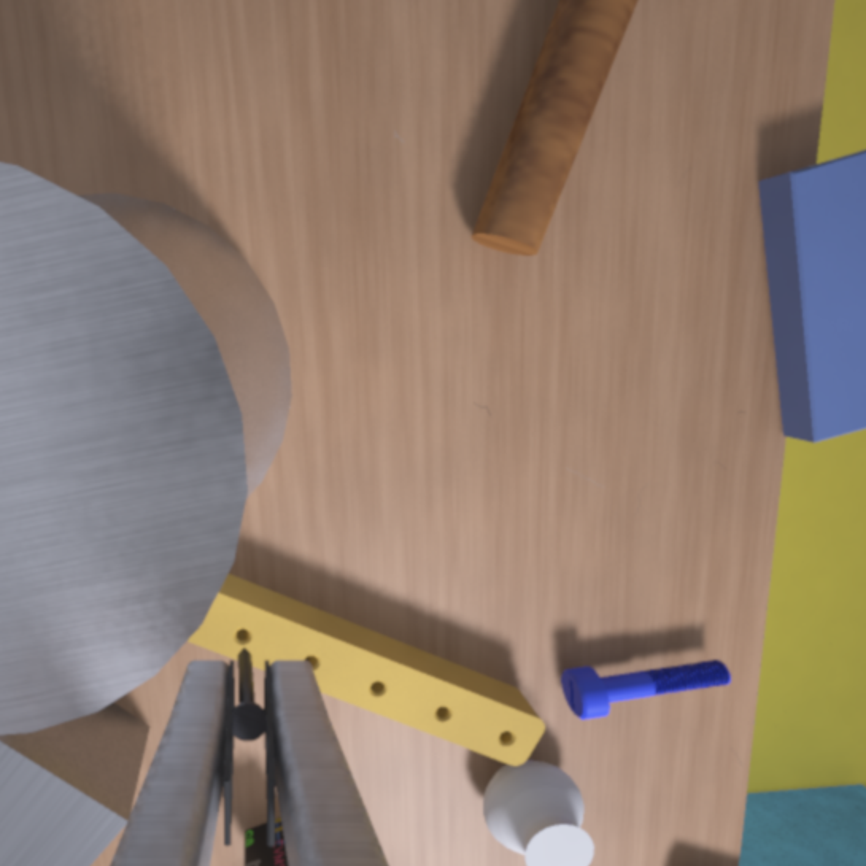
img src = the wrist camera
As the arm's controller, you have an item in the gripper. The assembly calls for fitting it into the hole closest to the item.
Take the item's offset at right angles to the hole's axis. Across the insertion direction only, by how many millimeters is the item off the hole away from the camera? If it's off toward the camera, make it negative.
-7 mm
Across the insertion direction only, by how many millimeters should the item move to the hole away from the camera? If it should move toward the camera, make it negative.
+7 mm
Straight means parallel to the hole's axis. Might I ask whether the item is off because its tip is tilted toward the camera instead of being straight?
No
